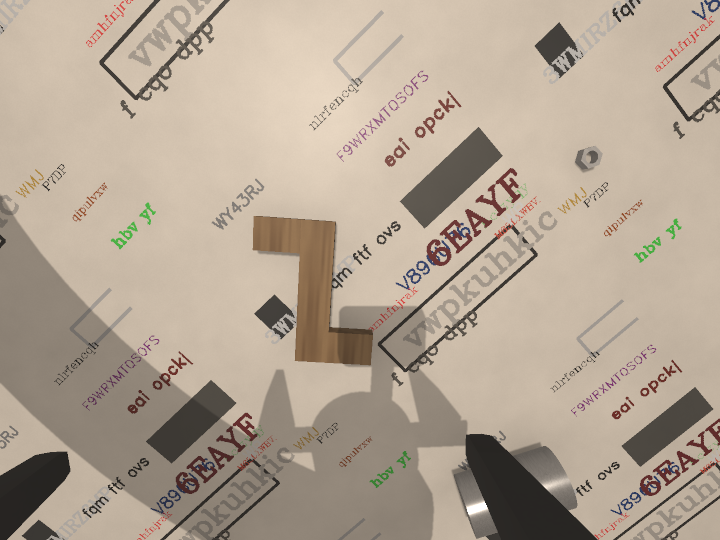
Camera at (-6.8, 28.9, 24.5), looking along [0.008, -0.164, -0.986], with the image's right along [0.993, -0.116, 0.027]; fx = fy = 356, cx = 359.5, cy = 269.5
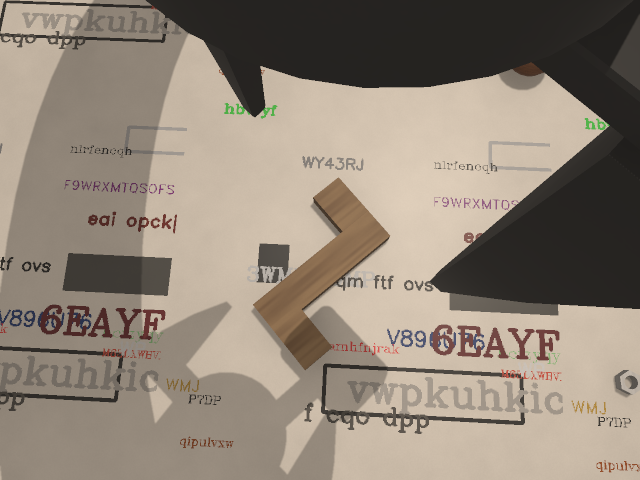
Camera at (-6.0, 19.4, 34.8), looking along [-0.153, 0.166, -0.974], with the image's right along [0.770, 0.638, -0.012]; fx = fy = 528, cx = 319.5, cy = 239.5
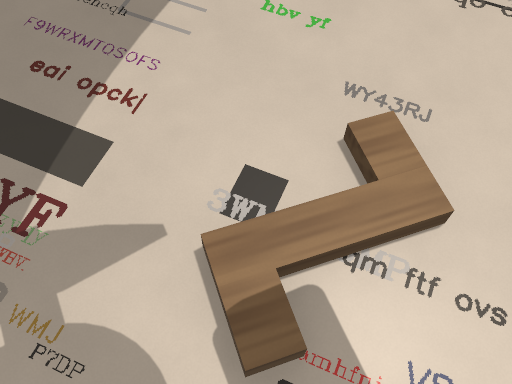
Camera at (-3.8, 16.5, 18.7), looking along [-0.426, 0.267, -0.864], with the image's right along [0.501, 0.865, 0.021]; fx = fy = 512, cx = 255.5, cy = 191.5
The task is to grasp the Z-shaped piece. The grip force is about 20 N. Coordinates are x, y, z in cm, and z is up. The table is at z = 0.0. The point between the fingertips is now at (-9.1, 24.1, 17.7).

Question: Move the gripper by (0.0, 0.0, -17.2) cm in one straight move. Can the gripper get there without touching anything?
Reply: Yes

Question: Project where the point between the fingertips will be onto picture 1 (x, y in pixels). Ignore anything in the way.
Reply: (325, 284)

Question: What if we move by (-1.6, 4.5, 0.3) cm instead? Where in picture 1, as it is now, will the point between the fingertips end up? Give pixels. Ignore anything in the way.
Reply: (134, 248)

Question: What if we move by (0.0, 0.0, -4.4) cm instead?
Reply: (299, 363)

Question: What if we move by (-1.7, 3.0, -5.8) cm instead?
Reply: (243, 272)

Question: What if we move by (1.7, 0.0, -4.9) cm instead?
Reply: (351, 350)
